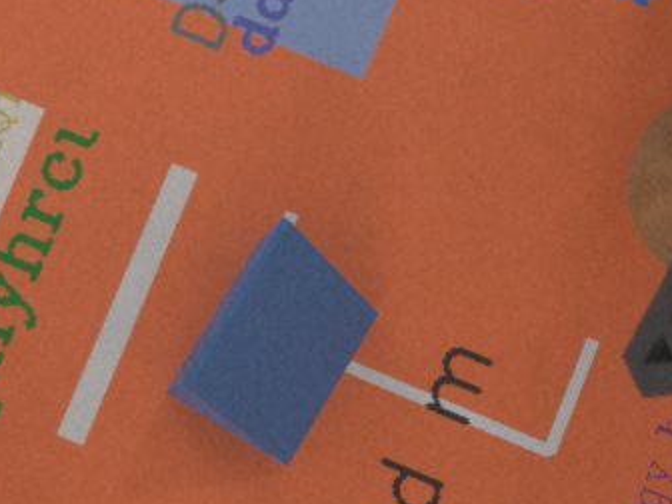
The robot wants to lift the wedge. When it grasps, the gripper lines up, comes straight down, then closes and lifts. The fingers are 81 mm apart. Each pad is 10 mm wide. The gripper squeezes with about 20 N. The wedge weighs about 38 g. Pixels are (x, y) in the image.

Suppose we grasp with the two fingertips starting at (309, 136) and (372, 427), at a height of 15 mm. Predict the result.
It slips out of the fingers as they lift.
